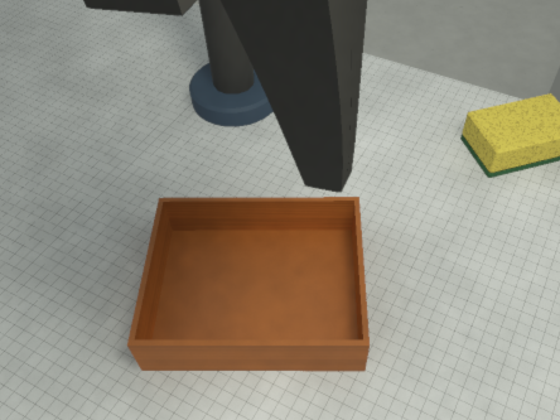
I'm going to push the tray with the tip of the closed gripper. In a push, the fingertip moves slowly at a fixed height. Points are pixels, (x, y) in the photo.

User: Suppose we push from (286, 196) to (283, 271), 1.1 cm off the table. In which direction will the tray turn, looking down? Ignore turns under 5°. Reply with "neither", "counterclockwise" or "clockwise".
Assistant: clockwise
